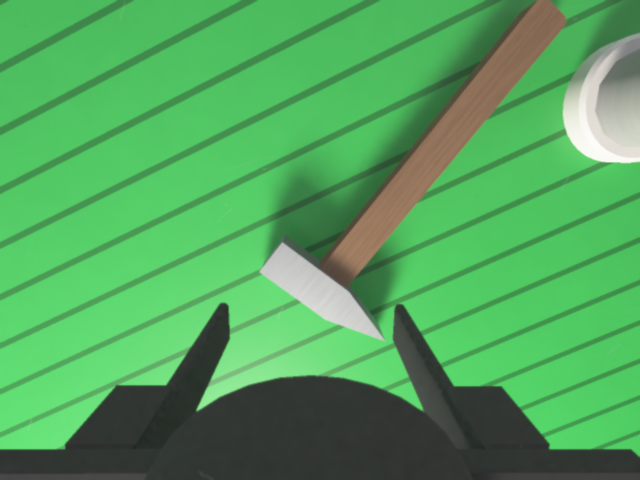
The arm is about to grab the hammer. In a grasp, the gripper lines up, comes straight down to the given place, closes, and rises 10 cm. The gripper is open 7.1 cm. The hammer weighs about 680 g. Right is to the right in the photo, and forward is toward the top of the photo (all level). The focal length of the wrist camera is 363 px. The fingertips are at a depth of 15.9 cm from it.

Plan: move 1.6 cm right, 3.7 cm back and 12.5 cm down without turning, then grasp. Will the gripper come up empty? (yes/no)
yes

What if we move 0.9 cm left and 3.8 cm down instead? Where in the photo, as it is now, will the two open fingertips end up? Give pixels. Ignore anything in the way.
(230, 290) and (362, 291)

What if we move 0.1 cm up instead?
(229, 322) and (393, 323)
